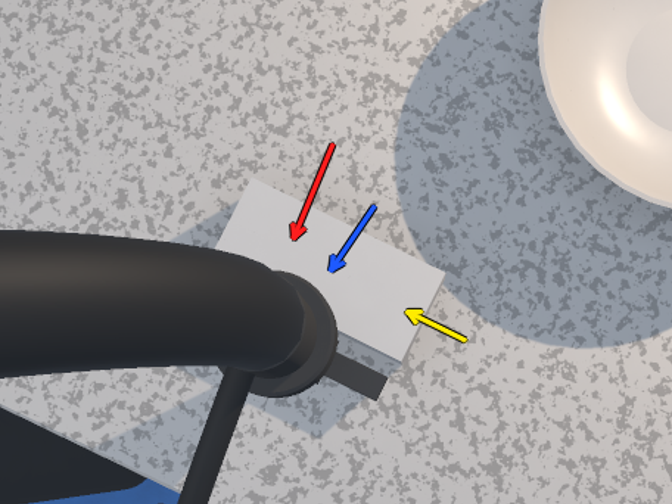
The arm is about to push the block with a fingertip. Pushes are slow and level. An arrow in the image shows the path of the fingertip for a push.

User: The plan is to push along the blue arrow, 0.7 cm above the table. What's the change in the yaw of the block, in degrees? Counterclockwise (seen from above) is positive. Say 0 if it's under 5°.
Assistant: 0
